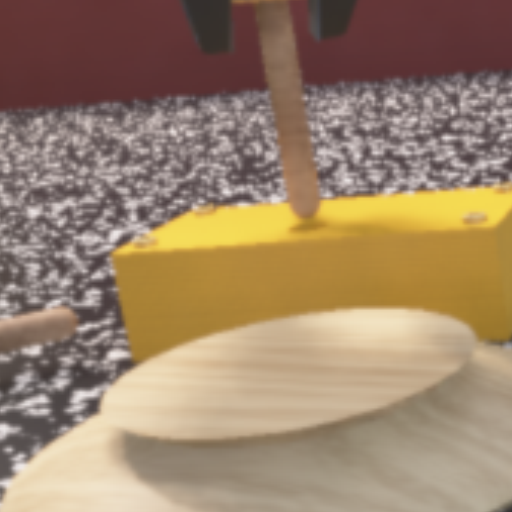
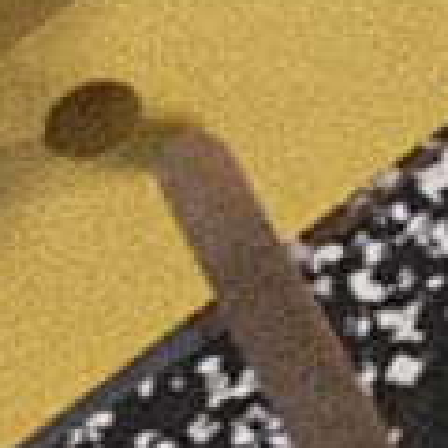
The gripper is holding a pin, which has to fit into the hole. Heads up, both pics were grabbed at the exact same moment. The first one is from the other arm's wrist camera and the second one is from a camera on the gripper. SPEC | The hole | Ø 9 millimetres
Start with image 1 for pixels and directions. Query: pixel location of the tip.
(307, 217)
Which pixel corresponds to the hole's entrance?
(307, 226)
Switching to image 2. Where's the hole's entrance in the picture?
(93, 120)
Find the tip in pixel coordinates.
(182, 146)
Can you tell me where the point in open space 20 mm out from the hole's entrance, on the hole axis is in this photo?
(176, 285)
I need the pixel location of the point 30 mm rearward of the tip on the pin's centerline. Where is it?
(316, 396)
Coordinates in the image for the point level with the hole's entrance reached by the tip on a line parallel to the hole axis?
(181, 145)
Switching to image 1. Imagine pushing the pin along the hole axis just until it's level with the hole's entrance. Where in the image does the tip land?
(307, 218)
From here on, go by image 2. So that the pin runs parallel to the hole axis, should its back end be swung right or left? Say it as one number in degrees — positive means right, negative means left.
0
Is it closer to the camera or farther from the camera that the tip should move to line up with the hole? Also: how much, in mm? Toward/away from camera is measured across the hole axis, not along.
Closer, 8.1 mm
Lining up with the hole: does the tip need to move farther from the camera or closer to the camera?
Closer
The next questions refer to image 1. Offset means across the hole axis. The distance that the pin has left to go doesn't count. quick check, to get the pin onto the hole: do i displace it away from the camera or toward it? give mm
toward the camera, 9.9 mm
